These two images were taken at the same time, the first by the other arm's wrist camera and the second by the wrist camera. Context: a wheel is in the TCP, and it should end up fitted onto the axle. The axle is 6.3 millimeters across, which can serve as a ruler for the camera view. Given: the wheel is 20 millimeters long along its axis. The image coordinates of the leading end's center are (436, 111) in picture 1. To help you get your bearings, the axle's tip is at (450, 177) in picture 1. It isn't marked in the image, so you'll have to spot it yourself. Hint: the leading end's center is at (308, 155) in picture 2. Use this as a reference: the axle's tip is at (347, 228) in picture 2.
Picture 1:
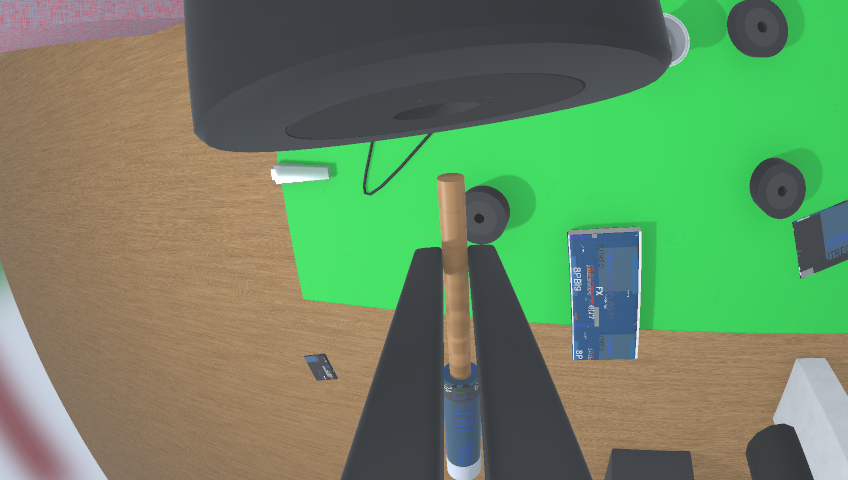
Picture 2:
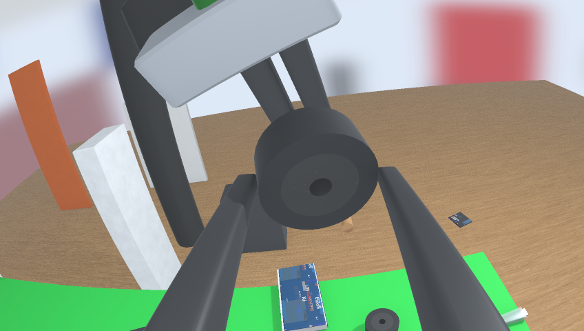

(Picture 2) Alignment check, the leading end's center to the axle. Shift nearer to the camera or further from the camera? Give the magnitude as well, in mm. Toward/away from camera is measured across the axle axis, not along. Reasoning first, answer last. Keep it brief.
Picture 2: leading end at (308, 155), axle at (347, 228)
Picture 1: leading end at (436, 111), axle at (450, 177)
Let g be the gap along the axis, d the offset away from picture 2's camera, and s the offset to the right in picture 2
s ≈ -13.5 mm
In picture 2 it looks -31.4 mm out along the axis: 0.55 g + 0.84 d + 0.06 s = -31.4
In picture 1 it looks 6.4 mm out along the axis: 0.94 g + 0.33 d + 0.09 s = 6.4
Solving: g = 27.1 mm, d = -54.2 mm
Answer: further, 54.2 mm
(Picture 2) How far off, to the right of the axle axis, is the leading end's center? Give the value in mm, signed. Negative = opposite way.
-13.5
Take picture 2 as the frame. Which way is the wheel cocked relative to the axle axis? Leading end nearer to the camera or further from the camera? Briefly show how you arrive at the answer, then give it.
If it were straight, the wheel would be seen about 19° from end-on
It's seen about 37° from end-on
Its tail end leans 37 - 19 = 18° further from the camera, so its leading end points nearer to the camera
Answer: nearer
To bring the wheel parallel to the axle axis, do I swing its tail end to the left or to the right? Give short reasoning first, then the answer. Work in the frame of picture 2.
Leading end at (308, 155)
20 mm back along its center line: (320, 187)
If it were straight, that would be at (308, 174)
The difference has a component of 10.1 px to the right
At about 2.87 px/mm, that's 10.1 / 2.87 = 3.5 mm
Its tail end leans asin(3.5 / 20) = 10° that way, so its leading end points to the left
Answer: left
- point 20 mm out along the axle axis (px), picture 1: (444, 90)
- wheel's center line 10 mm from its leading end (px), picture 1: (419, 14)
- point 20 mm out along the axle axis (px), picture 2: (351, 249)
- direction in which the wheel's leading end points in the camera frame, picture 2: [-0.17, -0.59, 0.79]
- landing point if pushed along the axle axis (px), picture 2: (308, 136)
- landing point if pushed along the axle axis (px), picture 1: (450, 335)
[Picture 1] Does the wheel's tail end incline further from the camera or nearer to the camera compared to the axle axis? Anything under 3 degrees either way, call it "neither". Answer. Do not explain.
further
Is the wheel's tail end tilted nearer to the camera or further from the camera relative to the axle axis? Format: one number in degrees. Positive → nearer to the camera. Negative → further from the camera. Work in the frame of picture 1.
-19
